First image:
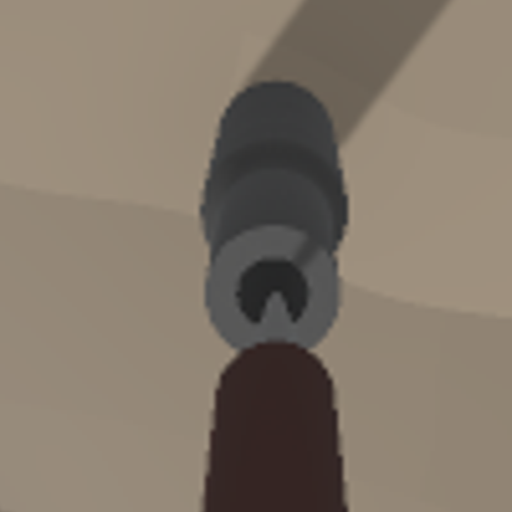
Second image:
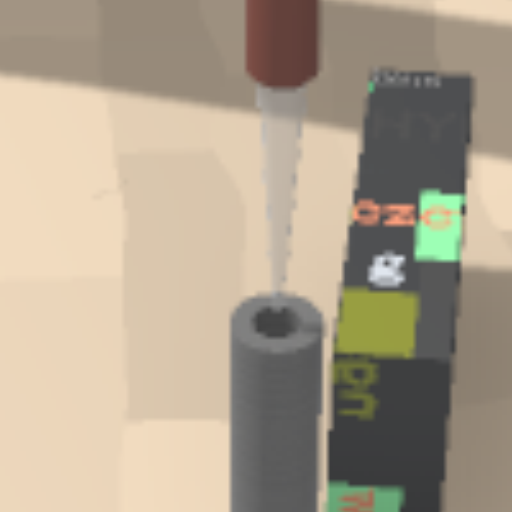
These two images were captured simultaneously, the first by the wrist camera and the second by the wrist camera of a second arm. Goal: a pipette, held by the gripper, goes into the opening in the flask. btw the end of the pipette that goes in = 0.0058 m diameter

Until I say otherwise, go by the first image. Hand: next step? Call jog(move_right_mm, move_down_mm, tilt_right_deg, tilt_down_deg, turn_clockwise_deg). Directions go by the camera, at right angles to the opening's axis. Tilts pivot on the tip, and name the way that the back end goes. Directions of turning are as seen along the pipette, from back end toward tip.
jog(-0.3, 0.0, 0, 0, 0)
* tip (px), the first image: [276, 299]
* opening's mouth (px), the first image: [272, 293]
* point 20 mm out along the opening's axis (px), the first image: [271, 343]
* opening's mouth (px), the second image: [277, 322]
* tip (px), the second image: [278, 309]
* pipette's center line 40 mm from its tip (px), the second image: [283, 39]
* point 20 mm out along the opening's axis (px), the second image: [279, 194]
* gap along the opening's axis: 2 mm
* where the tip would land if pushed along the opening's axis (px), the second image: [277, 323]
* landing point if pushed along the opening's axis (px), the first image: [276, 293]
